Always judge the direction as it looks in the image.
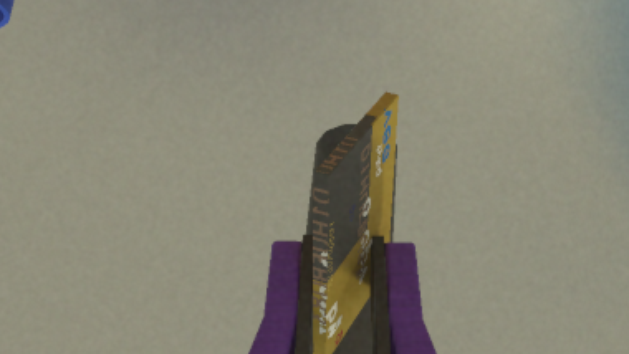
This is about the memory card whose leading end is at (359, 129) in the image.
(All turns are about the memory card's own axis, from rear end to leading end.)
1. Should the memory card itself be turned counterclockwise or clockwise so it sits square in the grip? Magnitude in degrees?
counterclockwise, 24°
